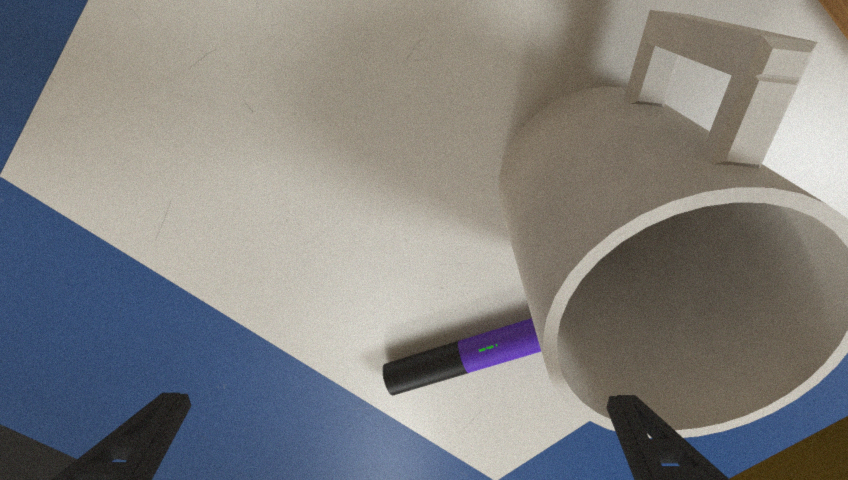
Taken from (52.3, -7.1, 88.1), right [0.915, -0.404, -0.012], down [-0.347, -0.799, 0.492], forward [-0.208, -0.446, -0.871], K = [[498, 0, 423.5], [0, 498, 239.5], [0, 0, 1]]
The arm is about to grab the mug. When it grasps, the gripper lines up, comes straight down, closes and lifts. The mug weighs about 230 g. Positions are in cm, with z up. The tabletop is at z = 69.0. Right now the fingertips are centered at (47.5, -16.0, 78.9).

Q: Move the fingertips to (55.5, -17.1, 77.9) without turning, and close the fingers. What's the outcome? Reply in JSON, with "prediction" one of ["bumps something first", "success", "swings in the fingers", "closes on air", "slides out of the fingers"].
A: {"prediction": "success"}

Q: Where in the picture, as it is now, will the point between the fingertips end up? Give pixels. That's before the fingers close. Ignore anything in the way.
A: (698, 314)

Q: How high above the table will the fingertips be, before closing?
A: 8.9 cm

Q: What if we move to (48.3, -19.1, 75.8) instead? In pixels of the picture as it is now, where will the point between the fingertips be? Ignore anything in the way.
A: (461, 385)

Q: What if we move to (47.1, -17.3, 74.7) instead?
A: (409, 336)

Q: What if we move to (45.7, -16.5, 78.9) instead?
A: (347, 432)

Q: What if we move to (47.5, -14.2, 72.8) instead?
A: (385, 233)

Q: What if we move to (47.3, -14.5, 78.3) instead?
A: (366, 351)

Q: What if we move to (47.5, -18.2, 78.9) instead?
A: (431, 452)

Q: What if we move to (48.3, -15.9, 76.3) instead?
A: (424, 327)

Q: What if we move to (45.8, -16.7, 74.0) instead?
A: (371, 321)
